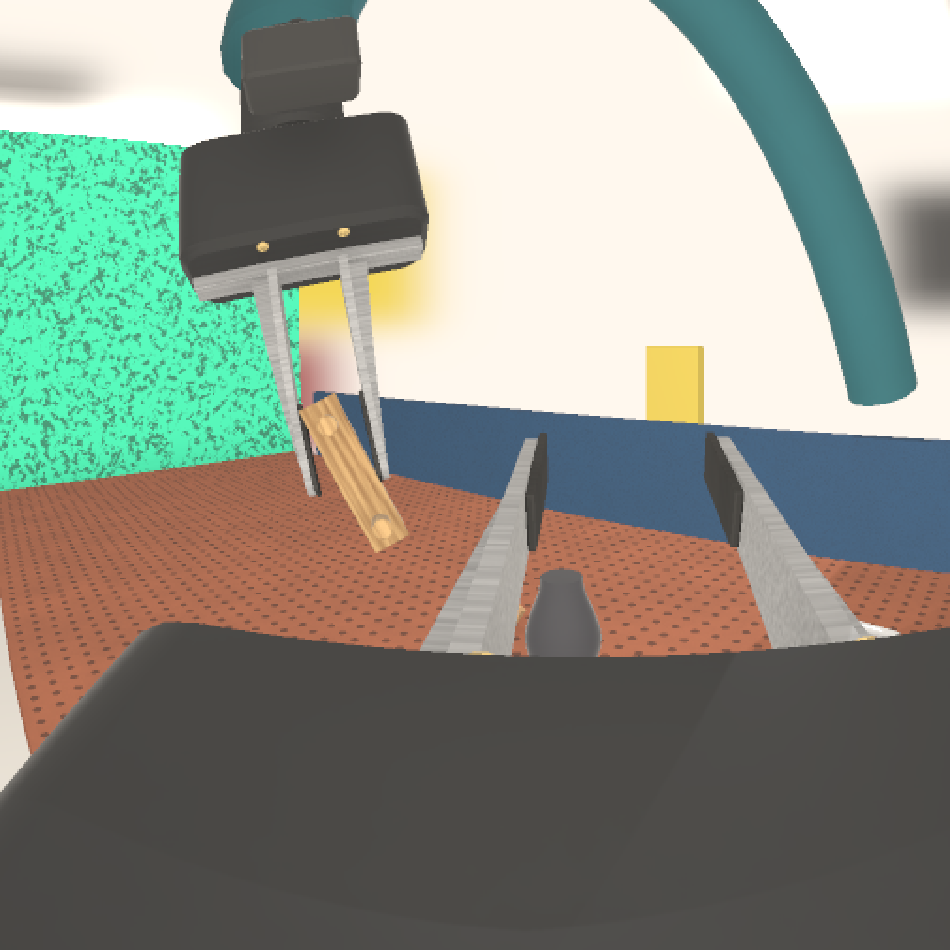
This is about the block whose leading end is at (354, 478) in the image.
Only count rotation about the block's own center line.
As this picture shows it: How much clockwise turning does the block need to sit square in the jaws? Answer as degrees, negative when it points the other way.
15

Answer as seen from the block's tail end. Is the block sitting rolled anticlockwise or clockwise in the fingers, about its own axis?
clockwise

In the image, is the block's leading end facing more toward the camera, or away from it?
toward

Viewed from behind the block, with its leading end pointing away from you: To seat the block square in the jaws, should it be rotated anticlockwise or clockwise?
anticlockwise
